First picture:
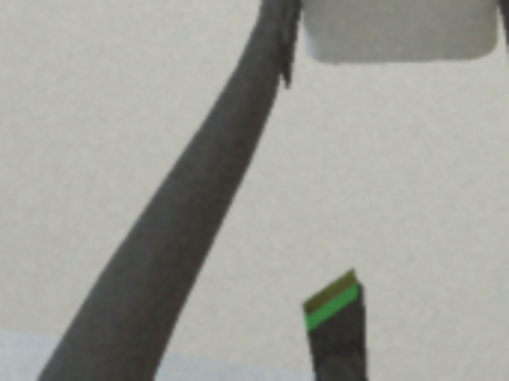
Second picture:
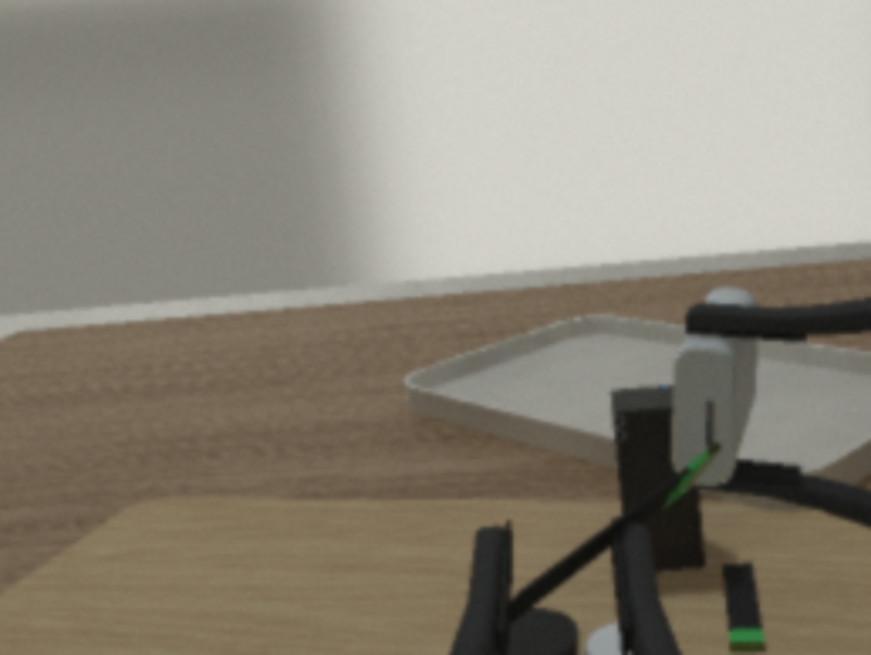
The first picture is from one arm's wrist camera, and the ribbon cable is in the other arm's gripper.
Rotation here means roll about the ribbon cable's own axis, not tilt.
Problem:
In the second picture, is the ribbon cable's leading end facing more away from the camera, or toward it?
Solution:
away
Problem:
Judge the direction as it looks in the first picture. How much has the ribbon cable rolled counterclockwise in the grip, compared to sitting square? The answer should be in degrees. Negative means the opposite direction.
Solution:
+32
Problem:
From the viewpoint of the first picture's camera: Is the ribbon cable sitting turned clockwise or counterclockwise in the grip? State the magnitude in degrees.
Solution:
32° counterclockwise
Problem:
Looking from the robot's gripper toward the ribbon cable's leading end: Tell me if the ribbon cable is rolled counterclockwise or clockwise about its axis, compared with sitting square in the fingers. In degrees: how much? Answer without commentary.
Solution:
32° clockwise
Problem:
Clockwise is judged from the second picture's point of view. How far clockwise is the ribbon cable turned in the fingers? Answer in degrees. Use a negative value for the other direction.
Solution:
+32
